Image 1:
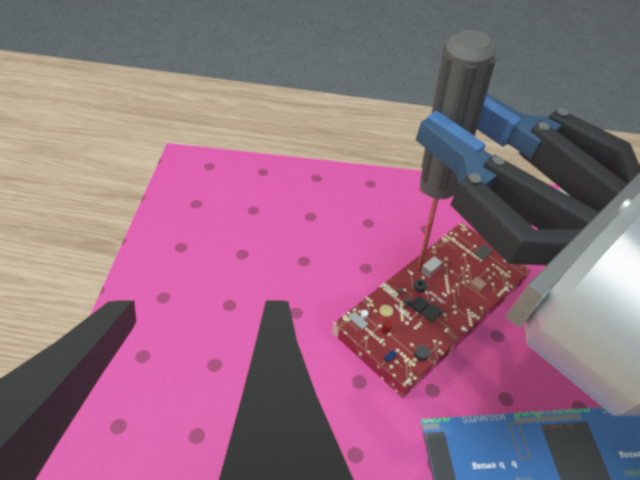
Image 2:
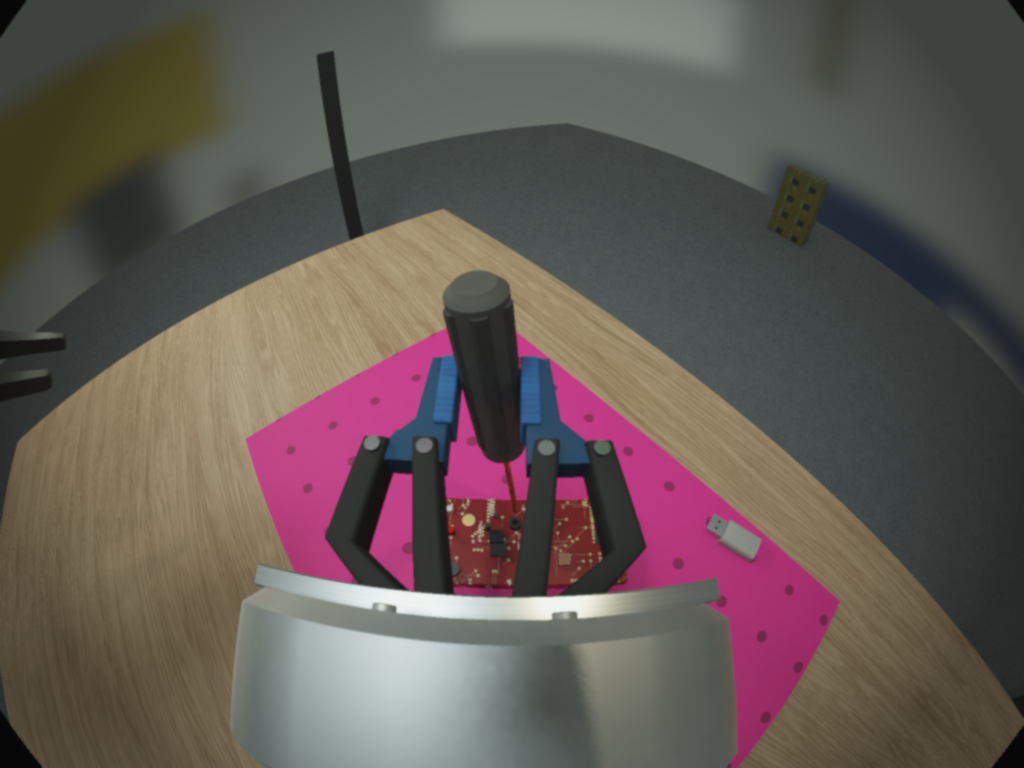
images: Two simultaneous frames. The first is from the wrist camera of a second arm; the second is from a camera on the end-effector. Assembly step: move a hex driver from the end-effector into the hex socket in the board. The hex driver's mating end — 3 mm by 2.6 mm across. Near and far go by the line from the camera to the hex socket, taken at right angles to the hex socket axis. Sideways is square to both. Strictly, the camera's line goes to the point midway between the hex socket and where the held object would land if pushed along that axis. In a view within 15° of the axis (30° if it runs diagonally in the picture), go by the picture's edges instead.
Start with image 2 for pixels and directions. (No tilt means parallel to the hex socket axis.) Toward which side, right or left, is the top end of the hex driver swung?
left
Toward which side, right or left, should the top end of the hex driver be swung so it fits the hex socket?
right
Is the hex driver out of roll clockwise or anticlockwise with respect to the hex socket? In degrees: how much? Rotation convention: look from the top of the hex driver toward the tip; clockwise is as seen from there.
Unclear from this view: probably between 30 degrees clockwise and 17 degrees anticlockwise. A closer look or another angle would help.
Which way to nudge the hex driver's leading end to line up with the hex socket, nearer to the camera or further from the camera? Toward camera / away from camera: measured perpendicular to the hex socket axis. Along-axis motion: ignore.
nearer
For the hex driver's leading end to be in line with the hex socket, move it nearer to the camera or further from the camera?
nearer
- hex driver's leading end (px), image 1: (419, 270)
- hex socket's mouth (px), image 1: (420, 283)
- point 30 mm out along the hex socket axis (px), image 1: (431, 249)
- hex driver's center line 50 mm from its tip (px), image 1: (432, 213)
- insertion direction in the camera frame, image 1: [-0.06, 0.66, 0.75]
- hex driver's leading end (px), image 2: (515, 511)
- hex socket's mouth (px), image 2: (515, 522)
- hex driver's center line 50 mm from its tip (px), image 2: (507, 468)
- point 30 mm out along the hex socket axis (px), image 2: (515, 501)
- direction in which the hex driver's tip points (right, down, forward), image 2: [0.07, 0.68, 0.73]
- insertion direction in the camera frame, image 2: [-0.01, 0.68, 0.73]
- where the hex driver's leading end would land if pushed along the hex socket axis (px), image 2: (515, 516)
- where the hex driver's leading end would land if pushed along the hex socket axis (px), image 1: (416, 279)
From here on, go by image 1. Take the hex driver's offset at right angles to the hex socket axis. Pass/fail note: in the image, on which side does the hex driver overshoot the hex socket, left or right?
Left
